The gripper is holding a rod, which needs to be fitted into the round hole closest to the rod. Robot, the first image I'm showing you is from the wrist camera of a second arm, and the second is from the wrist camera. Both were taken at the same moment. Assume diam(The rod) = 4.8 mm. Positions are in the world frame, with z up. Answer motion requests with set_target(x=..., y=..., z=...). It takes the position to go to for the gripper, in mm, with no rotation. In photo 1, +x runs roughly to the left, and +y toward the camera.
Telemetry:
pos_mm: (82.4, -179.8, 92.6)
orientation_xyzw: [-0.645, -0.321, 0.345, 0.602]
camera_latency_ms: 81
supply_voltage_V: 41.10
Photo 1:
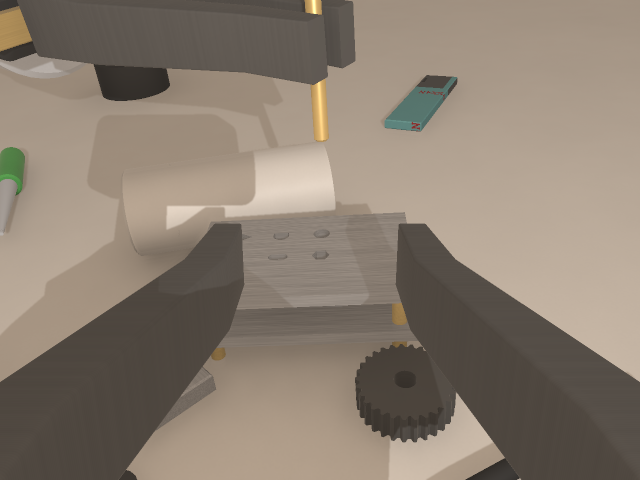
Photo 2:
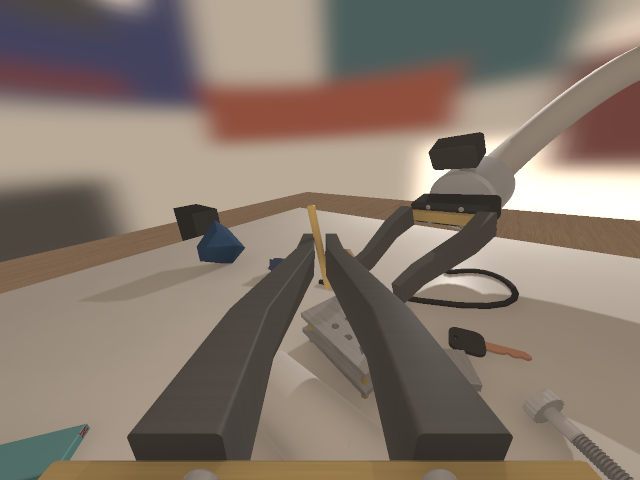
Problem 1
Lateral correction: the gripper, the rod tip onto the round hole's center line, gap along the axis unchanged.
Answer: set_target(x=84.6, y=-176.7, z=92.6)
